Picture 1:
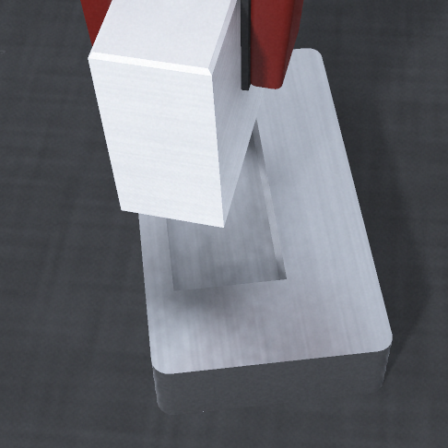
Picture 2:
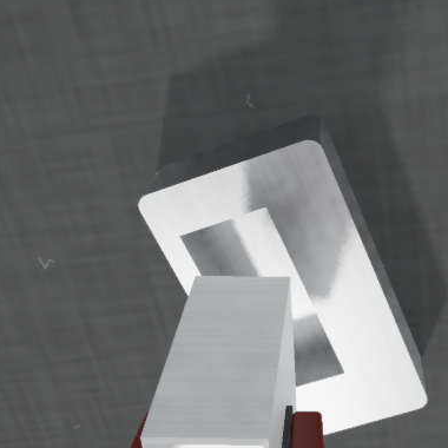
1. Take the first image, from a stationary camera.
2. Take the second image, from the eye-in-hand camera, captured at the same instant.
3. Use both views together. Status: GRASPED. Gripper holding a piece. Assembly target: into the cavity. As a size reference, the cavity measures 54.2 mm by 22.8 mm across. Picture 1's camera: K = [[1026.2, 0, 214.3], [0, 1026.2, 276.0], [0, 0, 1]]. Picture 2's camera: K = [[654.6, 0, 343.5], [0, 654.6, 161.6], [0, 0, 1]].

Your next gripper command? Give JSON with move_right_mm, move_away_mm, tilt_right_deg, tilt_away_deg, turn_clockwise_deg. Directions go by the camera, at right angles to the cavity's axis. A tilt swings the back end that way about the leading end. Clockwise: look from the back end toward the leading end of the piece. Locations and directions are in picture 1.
{"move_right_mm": 1.5, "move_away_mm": 0.1, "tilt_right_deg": 2, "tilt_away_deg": 3, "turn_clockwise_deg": -20}

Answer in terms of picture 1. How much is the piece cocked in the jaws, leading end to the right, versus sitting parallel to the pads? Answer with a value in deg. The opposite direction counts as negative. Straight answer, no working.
1
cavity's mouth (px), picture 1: (215, 183)
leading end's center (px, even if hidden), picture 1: (205, 118)
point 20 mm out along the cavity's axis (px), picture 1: (213, 117)
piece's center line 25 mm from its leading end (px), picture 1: (197, 26)
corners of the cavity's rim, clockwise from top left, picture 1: (153, 100), (251, 91), (286, 279), (173, 291)
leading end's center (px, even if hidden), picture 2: (251, 363)
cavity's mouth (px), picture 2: (266, 308)
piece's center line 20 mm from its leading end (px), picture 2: (237, 437)
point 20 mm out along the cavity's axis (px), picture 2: (257, 362)
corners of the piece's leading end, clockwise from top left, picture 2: (199, 276), (287, 277), (295, 438), (220, 437)
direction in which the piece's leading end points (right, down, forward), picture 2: [0.01, -0.47, 0.88]
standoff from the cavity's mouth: 20 mm
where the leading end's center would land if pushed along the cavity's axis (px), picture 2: (261, 309)
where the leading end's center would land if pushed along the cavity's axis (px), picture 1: (208, 184)

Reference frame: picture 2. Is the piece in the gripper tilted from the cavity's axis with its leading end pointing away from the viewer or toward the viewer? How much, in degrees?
toward, 4 degrees

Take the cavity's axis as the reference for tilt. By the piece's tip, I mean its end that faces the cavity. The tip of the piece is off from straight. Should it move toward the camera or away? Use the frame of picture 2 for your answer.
away

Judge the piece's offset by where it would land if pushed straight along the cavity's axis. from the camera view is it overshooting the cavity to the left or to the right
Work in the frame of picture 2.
to the left

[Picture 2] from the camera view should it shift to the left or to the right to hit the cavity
to the right

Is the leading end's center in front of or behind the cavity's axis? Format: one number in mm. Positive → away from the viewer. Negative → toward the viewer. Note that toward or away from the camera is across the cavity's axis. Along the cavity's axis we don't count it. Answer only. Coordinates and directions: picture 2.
1

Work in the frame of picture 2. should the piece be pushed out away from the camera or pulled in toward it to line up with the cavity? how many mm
pulled in toward the camera, 1 mm
